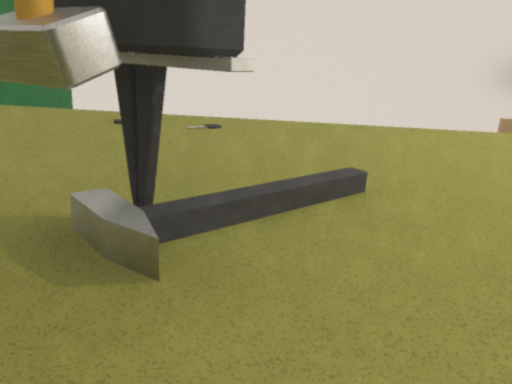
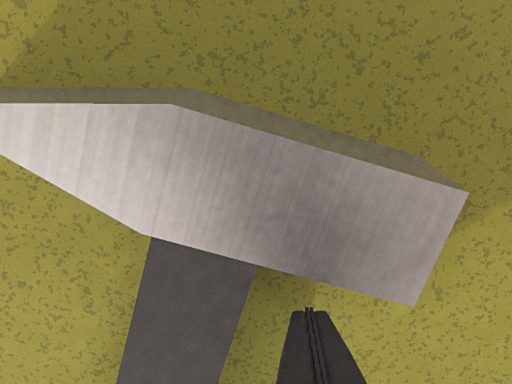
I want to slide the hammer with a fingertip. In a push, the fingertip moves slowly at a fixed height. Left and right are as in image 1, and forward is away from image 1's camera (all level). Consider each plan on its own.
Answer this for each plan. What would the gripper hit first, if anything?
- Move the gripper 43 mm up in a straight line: Nothing
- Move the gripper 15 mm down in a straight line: The table
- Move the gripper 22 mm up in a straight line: Nothing
